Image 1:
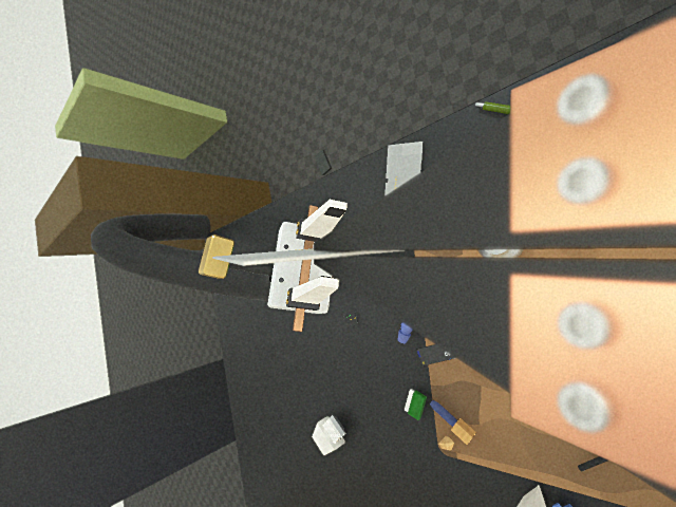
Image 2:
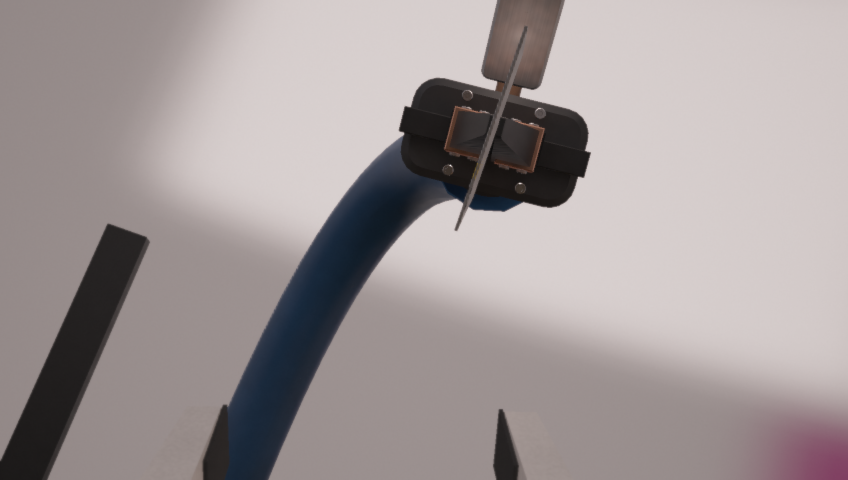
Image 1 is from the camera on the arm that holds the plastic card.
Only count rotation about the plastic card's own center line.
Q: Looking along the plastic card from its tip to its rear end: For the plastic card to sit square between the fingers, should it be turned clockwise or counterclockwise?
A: counterclockwise

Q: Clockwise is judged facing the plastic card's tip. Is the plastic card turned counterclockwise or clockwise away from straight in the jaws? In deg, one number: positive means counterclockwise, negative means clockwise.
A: -5
